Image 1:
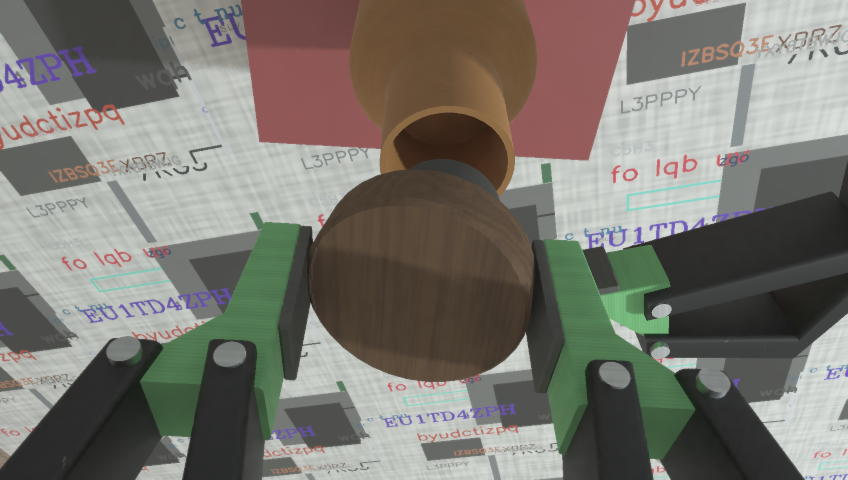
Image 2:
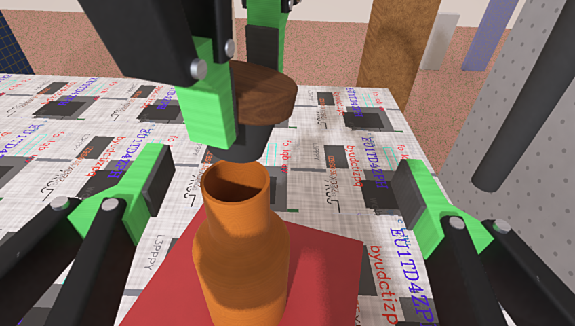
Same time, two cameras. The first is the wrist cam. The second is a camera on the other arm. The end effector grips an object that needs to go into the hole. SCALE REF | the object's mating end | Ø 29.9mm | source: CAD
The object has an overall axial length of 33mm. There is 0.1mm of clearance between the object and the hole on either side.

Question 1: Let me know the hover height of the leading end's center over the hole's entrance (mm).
18.9 mm
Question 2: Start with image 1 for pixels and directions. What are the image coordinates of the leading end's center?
(445,209)
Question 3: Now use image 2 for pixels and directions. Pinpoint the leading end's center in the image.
(235,147)
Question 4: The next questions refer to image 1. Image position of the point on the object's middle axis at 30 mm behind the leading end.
(417,290)
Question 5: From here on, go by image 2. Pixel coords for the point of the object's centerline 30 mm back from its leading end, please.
(245,82)
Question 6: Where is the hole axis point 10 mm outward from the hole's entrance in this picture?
(233,163)
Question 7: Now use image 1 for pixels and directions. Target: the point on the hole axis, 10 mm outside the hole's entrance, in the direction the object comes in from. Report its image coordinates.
(448,190)
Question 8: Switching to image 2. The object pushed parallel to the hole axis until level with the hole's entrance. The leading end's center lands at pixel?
(238,178)
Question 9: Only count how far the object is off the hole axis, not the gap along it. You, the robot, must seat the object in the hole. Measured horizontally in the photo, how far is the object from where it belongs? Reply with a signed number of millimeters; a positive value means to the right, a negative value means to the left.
+1.6 mm
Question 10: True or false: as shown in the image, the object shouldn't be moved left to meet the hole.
False
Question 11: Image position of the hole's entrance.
(235,179)
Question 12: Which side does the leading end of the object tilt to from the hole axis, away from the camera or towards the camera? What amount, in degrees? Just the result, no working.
Towards, 7.3 deg
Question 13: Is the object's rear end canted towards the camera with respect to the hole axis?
No
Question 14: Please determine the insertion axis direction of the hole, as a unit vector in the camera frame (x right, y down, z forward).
[-0.03, 0.77, 0.64]
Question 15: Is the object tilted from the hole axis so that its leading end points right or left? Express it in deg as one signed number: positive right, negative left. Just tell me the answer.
-12.2
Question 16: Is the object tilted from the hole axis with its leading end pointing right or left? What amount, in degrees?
Left, 12.2 deg
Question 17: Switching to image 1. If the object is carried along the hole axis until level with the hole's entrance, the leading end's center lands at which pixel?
(443,161)
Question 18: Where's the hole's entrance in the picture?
(447,166)
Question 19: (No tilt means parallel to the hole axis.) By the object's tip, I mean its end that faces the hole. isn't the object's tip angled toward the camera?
no
